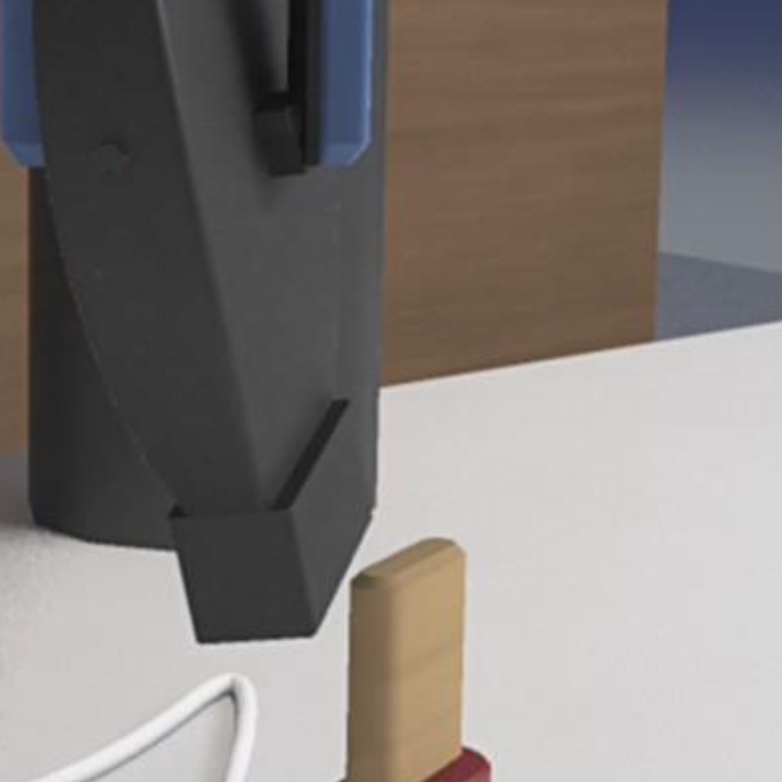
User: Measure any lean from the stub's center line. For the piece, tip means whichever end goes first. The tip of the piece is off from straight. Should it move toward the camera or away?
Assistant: toward

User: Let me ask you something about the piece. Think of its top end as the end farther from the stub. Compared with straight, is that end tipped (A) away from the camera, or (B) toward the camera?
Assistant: B

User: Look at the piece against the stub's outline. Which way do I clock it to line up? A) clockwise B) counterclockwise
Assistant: A

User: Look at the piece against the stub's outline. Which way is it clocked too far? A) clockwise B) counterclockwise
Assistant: B

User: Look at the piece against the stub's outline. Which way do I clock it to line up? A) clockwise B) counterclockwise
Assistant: A

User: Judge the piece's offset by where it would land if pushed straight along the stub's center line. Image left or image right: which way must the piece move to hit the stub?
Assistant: Image right

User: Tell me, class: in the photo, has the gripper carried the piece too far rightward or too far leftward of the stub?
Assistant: It has carried it too far leftward.

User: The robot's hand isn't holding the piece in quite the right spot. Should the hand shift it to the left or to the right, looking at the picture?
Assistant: It should shift it to the right.

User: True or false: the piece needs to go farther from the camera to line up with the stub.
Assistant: True

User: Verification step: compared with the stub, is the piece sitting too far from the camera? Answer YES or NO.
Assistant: NO

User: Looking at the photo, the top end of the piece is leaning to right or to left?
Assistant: left

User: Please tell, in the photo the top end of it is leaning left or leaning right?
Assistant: left

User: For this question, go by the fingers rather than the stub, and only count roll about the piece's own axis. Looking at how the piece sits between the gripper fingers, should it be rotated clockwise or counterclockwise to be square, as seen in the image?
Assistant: Counterclockwise

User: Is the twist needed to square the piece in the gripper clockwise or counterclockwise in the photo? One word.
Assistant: counterclockwise

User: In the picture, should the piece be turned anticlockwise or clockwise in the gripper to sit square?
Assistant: anticlockwise
